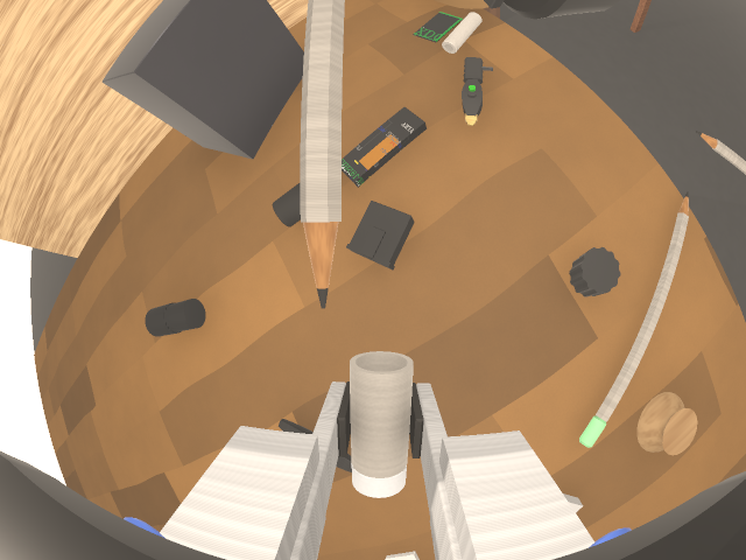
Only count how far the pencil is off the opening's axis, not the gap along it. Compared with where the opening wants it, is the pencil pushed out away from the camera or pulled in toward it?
Pulled in
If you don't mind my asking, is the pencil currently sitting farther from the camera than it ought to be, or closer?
closer
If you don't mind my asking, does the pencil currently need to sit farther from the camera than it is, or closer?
farther
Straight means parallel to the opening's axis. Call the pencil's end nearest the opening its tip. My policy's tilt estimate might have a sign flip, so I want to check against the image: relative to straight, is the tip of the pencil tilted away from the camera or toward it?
The tip is tilted away from the camera.
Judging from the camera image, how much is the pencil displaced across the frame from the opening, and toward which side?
12 mm toward the left
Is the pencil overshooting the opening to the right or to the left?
left
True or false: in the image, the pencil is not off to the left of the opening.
False
